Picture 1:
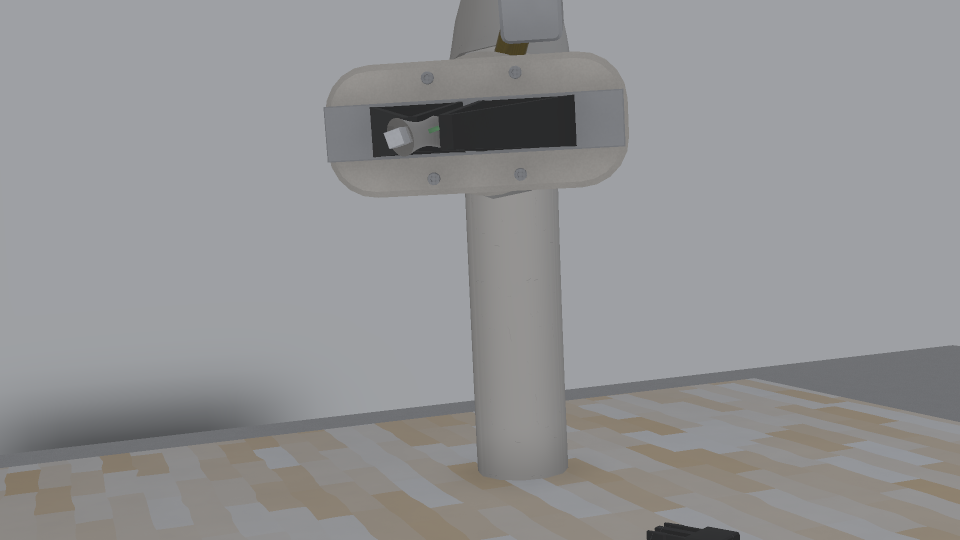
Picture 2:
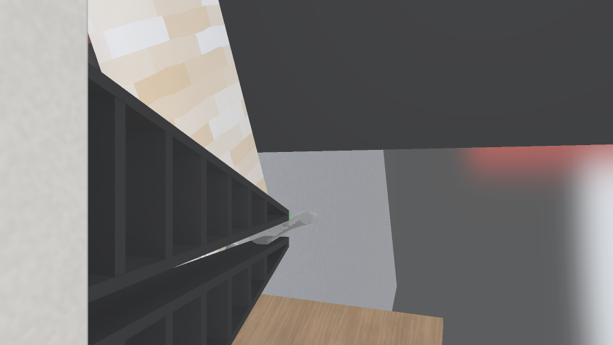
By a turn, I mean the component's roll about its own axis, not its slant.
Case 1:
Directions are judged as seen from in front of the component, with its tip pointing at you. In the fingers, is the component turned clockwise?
no
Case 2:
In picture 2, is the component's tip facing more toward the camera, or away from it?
away
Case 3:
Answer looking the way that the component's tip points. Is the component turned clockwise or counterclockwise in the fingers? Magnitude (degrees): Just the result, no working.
17° clockwise
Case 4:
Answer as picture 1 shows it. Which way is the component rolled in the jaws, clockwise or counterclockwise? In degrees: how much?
17° counterclockwise
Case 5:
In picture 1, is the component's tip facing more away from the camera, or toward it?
toward
